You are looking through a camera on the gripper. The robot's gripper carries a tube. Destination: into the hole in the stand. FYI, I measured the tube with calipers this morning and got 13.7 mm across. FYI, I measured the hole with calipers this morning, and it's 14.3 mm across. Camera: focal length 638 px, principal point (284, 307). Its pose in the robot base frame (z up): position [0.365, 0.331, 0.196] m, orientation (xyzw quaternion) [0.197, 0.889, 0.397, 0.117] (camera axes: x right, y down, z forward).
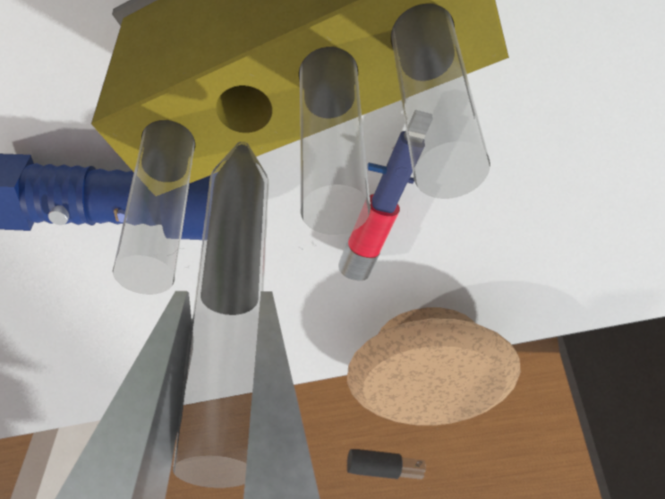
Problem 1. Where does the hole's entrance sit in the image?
(244, 109)
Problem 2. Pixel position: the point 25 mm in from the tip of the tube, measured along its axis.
(236, 220)
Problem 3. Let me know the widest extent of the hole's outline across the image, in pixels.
57
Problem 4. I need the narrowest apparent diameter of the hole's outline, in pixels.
47
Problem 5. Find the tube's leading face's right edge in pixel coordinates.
(249, 147)
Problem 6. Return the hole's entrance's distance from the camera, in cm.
16.9 cm
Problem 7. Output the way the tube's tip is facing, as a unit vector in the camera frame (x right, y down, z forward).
[0.02, -0.80, 0.60]
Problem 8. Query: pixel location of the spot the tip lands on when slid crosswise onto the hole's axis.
(241, 139)
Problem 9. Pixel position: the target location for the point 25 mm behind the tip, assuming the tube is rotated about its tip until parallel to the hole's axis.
(236, 220)
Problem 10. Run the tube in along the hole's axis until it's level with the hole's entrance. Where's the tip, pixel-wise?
(244, 117)
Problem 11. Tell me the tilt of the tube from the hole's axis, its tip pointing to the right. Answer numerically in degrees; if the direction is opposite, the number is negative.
0
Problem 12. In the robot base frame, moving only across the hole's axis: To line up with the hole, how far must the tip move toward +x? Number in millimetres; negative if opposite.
-1.0
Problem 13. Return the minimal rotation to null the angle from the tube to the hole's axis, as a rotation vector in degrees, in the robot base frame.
[0, 0, 0]
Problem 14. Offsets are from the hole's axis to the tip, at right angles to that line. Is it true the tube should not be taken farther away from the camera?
Yes
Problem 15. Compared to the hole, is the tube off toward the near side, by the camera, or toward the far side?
Toward the far side, 2.4 mm.
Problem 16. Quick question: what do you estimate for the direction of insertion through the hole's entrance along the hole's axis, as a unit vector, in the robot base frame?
[0.00, -0.09, -1.00]
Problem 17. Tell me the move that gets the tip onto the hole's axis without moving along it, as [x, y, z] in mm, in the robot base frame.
[-1.0, -2.2, 0.2]
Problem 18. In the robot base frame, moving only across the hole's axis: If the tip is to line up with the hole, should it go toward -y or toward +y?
-y
